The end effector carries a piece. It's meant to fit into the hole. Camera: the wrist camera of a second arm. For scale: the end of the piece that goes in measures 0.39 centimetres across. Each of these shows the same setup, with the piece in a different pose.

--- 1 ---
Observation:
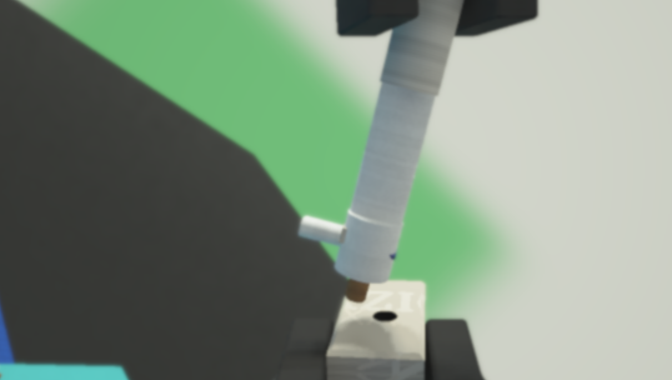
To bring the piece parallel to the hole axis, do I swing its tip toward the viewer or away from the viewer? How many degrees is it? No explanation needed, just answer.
away, 3°
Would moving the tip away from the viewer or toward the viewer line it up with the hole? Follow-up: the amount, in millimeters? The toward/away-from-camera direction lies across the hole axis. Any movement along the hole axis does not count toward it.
away, 1 mm
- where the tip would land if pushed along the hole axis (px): (355, 319)

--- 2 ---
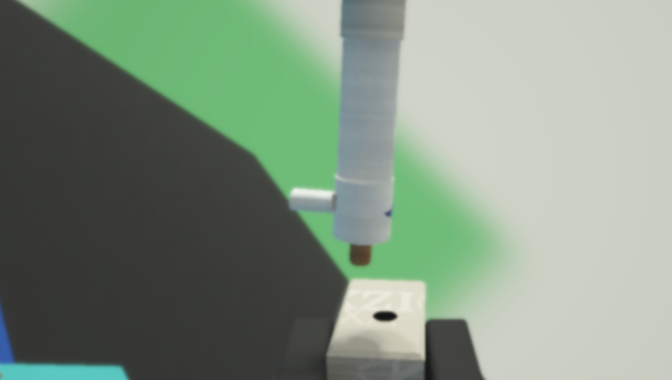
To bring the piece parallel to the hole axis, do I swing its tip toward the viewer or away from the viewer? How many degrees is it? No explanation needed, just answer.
0°
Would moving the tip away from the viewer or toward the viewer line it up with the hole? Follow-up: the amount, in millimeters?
away, 2 mm
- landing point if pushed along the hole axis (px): (360, 321)

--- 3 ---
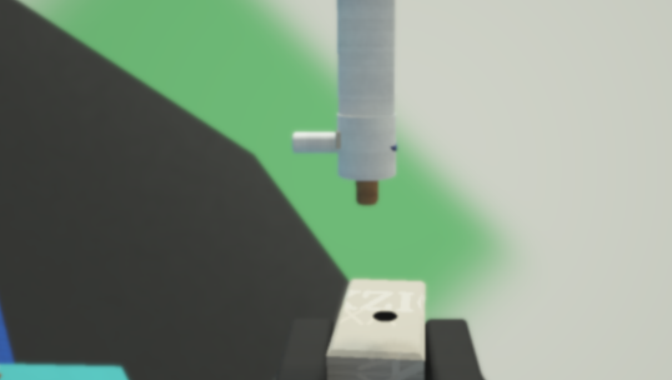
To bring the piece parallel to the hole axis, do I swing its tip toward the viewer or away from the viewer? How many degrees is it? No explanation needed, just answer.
0°
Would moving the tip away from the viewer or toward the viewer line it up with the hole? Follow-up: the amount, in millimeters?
away, 1 mm
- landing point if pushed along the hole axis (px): (367, 318)

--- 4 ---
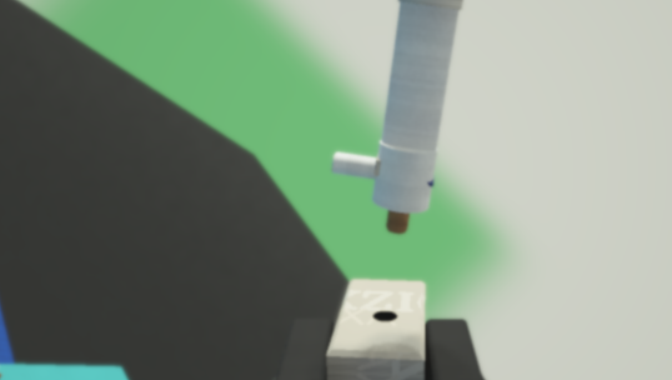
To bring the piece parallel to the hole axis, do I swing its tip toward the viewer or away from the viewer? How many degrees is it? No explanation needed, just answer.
toward, 3°
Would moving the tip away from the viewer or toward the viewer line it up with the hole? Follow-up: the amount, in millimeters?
0 mm
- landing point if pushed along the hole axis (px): (395, 316)

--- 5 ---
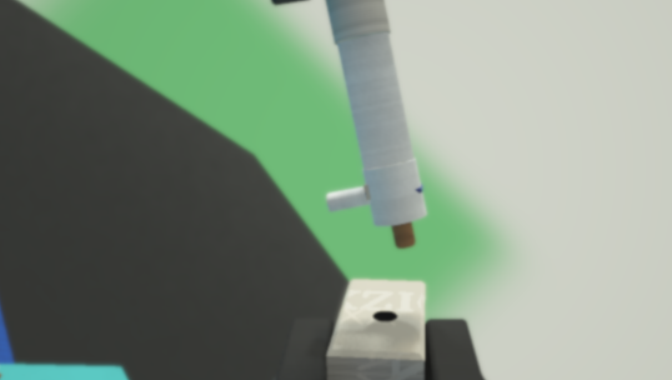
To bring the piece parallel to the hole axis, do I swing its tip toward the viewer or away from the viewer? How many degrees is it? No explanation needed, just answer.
away, 7°
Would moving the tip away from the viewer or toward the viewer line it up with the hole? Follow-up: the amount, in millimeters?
toward, 4 mm
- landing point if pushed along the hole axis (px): (405, 307)
